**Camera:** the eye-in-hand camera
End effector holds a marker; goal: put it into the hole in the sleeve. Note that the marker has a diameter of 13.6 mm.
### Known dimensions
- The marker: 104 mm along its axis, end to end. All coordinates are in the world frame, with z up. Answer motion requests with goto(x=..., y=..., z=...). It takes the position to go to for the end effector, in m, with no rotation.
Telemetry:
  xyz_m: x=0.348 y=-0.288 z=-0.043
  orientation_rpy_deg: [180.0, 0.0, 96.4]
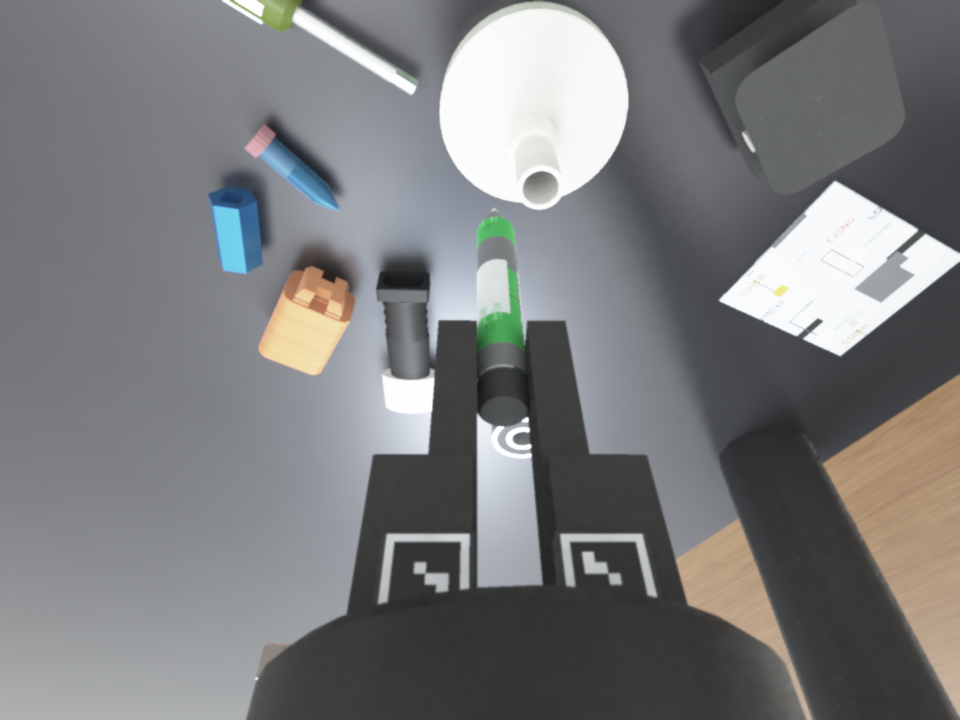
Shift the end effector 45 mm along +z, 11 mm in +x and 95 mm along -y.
goto(x=0.359, y=-0.383, z=0.002)

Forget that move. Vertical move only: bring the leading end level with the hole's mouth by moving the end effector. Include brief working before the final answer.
Now at x=0.348 y=-0.288 z=-0.043
Move by x=0.000 y=0.000 z=-0.005
x: 0.348 + 0.000 = 0.348
y: -0.288 + 0.000 = -0.288
z: -0.043 - 0.005 = -0.048
Answer: goto(x=0.348, y=-0.288, z=-0.048)
